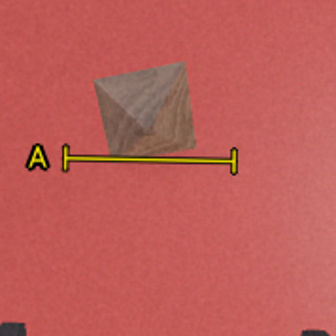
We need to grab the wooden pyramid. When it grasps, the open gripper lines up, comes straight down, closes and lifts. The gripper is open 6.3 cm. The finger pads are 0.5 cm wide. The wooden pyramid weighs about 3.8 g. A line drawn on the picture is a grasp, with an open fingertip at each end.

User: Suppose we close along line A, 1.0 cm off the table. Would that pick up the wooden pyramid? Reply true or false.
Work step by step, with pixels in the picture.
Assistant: Open fingertips: (65, 158) and (234, 161)
Way in: clear.
Between the pads: nothing. They close 0.2 cm short of it.
Answer: false
